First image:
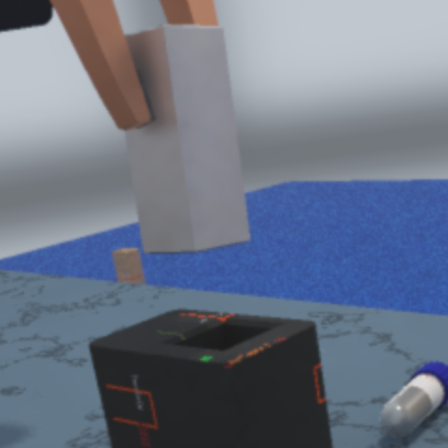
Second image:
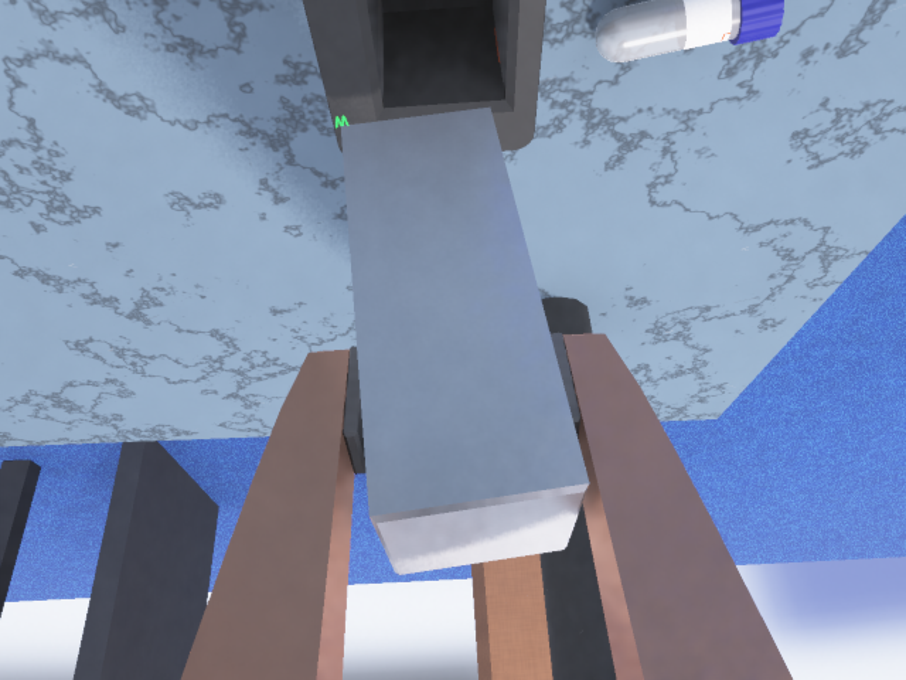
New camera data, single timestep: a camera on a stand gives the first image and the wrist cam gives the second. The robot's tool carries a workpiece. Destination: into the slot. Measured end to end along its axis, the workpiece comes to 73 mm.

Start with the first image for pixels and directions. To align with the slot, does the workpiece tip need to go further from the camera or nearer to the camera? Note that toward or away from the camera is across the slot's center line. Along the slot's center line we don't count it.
further

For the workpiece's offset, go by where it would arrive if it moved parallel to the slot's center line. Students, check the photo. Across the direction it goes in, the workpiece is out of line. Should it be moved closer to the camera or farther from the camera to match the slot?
Farther

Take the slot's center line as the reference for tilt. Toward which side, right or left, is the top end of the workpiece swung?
right
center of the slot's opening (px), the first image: (222, 333)
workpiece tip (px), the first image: (197, 248)
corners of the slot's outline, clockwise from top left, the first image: (167, 341), (222, 318), (278, 324), (223, 348)
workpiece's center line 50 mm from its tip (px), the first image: (176, 103)
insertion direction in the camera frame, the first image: [0.13, 0.93, 0.34]
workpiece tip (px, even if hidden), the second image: (421, 170)
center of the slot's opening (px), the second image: (441, 56)
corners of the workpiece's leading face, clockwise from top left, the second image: (345, 126), (485, 108), (485, 208), (366, 223)
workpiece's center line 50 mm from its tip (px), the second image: (457, 390)
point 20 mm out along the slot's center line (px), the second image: (445, 118)
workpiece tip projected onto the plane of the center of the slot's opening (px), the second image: (416, 59)
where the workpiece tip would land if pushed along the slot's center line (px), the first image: (213, 337)
